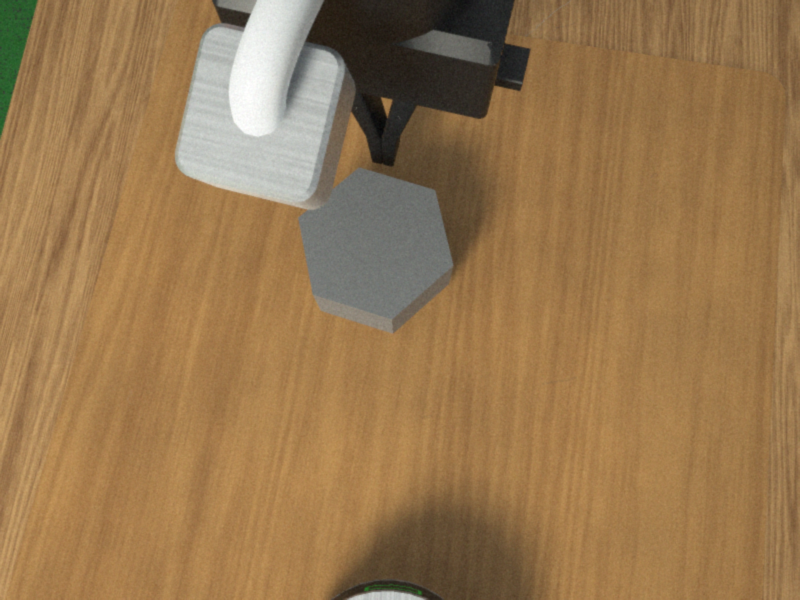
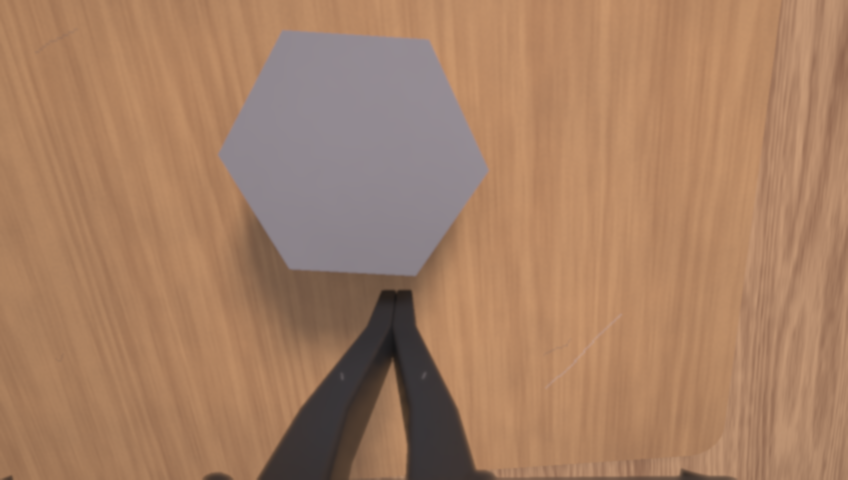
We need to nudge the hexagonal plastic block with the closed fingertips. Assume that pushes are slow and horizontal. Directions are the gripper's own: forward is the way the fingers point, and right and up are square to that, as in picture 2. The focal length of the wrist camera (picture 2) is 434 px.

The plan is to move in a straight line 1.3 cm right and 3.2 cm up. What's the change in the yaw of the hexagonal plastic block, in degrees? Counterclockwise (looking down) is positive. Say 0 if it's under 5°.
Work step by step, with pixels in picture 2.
The push goes from [397, 306] to [432, 220].
In picture 2, it goes mostly up.
The center of mass is at [362, 156].
The push's line passes right of the center of mass.
Pushing up, right of the center of mass, turns it counterclockwise.
Answer: 18

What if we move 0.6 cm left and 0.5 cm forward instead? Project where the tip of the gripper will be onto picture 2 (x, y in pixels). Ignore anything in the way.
[380, 301]

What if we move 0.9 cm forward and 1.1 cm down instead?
[399, 322]
